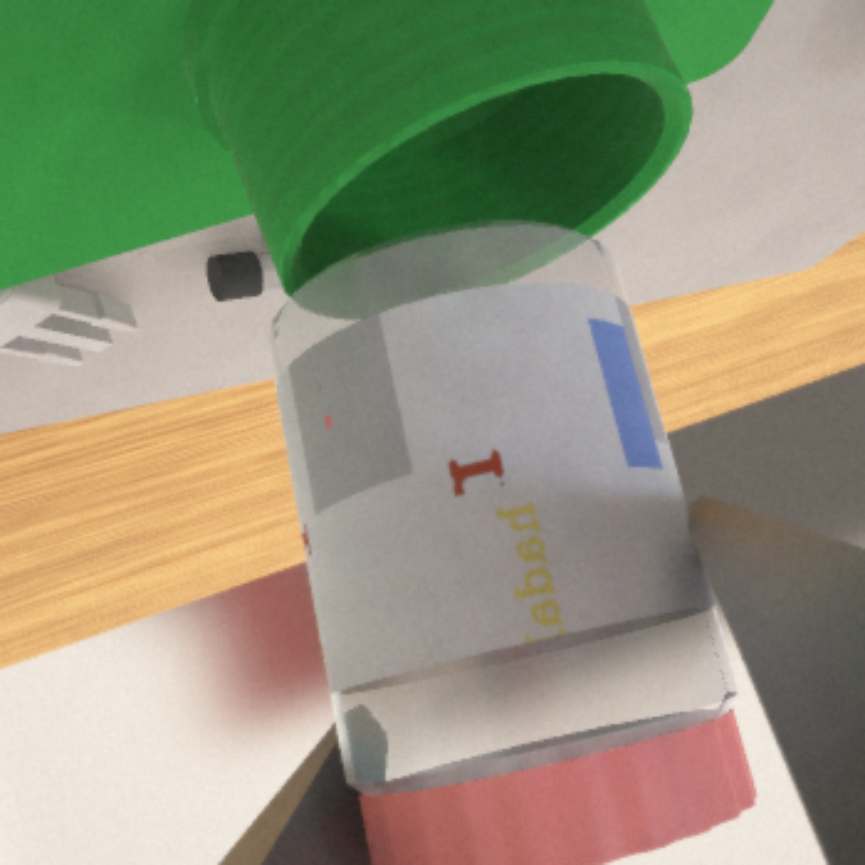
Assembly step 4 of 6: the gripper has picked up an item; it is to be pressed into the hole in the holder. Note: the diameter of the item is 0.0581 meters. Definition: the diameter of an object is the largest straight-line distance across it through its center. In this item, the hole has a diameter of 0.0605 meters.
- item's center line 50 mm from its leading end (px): (511, 604)
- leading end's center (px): (442, 306)
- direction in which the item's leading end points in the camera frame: [-0.22, -0.94, 0.25]
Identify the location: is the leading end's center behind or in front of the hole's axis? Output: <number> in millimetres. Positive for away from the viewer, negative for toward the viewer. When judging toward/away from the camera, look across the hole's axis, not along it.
9.2
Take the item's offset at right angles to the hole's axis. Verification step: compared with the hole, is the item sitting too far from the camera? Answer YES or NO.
YES
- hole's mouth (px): (489, 214)
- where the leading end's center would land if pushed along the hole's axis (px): (426, 267)
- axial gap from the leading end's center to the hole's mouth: 7.4 mm
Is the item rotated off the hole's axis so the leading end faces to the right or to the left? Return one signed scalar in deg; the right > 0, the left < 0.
9
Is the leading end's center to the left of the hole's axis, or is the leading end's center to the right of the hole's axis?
left
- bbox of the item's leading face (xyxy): [278, 220, 601, 370]
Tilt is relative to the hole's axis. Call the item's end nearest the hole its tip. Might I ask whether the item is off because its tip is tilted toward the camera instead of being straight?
No
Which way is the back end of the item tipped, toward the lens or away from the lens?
Toward the lens
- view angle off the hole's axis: 67°
